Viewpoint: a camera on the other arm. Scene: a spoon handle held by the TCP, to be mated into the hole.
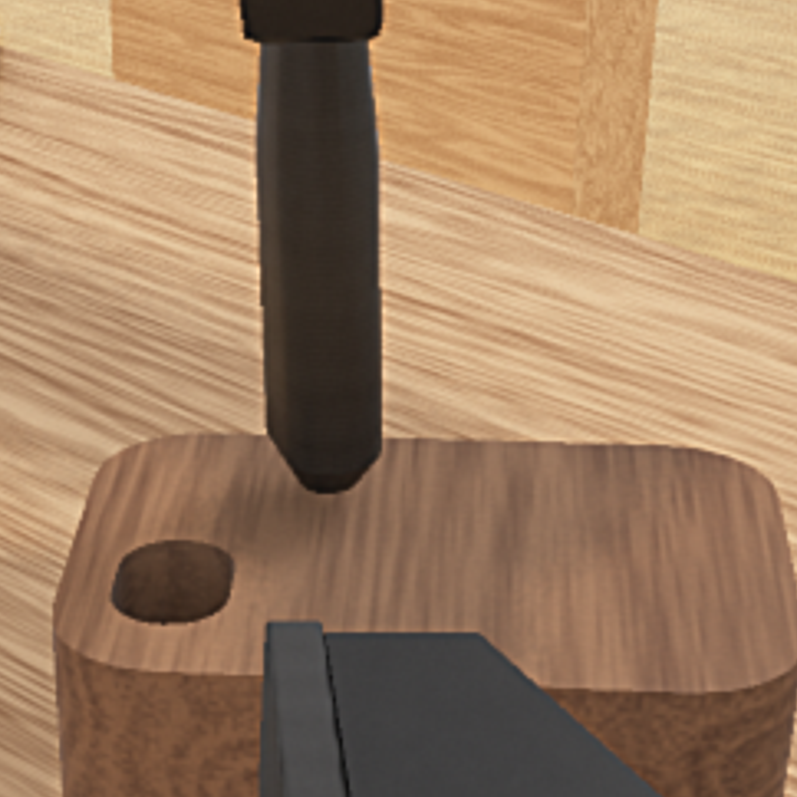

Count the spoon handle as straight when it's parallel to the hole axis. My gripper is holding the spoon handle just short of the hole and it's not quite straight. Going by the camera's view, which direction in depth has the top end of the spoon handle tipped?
Toward the camera

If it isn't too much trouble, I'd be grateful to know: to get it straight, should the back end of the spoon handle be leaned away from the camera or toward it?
Away

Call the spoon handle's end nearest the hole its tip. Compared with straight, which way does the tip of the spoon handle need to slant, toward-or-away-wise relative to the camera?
Toward the camera

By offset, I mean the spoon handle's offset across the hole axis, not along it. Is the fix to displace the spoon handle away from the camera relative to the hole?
No

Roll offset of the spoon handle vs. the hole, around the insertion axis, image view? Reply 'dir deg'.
ccw 22

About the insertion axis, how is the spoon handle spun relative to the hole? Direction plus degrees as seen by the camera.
CCW 22°

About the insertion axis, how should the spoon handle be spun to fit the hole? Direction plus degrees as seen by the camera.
CW 22°

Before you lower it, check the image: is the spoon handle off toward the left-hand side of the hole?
No

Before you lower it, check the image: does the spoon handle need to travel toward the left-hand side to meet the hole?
Yes

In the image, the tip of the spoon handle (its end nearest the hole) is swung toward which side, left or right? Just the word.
right
